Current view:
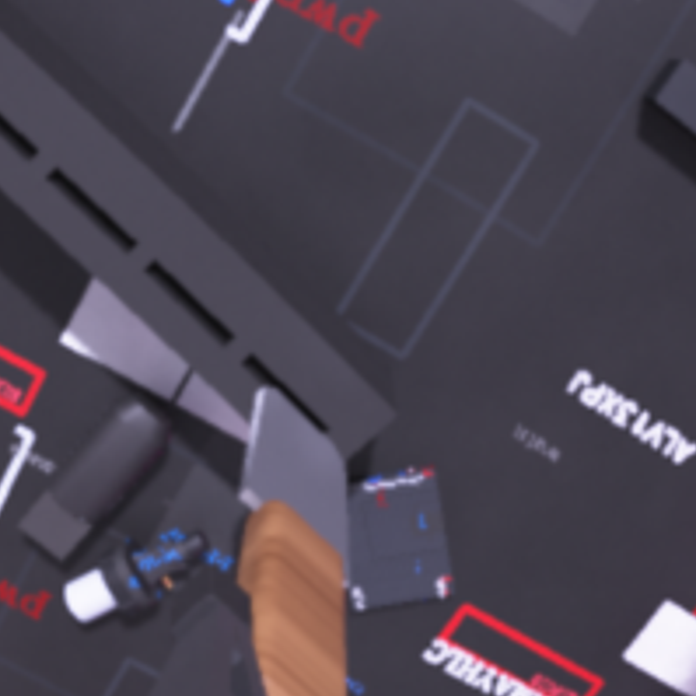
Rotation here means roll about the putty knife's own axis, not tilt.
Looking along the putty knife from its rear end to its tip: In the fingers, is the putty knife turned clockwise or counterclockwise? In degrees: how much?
0 degrees
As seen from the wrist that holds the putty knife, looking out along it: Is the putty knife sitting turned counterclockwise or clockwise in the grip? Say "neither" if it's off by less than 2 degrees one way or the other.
neither
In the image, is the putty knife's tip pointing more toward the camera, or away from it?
Away
